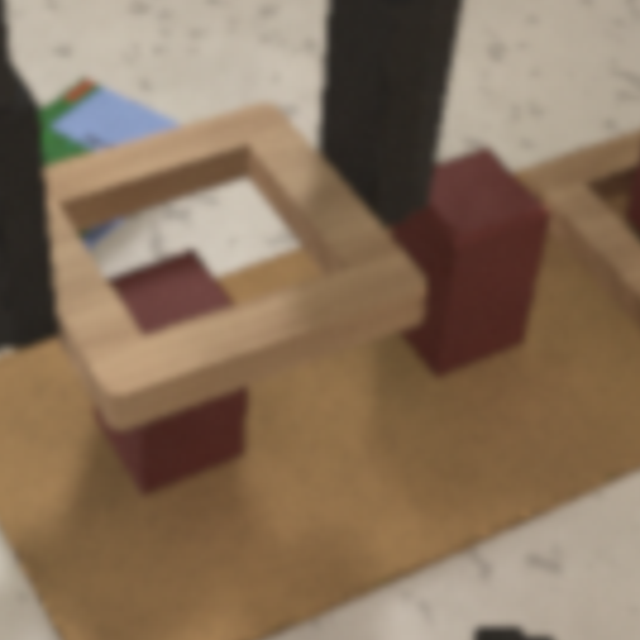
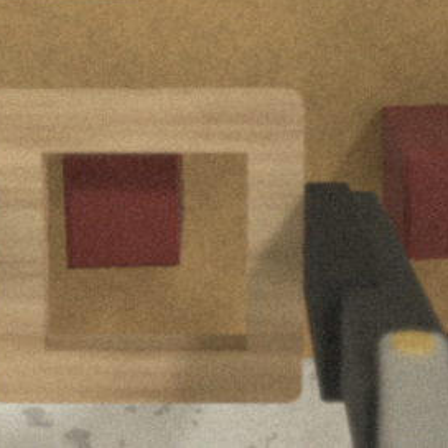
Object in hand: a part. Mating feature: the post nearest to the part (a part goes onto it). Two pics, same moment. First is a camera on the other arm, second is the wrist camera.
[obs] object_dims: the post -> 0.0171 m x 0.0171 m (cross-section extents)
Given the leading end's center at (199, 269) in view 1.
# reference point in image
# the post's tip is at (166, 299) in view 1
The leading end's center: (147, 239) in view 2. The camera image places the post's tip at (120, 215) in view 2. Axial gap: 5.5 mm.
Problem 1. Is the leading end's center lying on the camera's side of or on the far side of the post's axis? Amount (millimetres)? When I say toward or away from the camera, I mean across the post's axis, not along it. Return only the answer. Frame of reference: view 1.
0 mm

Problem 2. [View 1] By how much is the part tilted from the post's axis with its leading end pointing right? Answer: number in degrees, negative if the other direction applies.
1

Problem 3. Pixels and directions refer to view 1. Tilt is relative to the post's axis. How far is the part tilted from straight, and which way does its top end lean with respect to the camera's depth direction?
2 degrees, top end away from the camera

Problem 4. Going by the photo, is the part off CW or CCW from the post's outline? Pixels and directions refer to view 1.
It's off 2° CW.

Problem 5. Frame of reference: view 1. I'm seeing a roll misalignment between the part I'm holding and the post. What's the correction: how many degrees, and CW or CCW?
2° CCW
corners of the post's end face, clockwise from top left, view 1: (93, 282), (190, 248), (240, 316), (140, 353)
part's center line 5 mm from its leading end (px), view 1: (198, 241)
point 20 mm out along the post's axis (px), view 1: (164, 190)
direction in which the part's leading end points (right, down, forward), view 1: [0.00, 0.67, 0.74]
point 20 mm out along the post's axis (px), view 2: (111, 261)
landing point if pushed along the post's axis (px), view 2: (149, 227)
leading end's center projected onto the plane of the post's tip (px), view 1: (199, 298)

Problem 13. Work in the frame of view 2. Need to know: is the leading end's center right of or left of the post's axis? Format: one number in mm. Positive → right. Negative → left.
4

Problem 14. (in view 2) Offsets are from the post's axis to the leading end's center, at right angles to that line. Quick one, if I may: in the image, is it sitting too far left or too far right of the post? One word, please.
right

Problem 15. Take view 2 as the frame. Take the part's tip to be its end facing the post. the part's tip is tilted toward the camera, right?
no
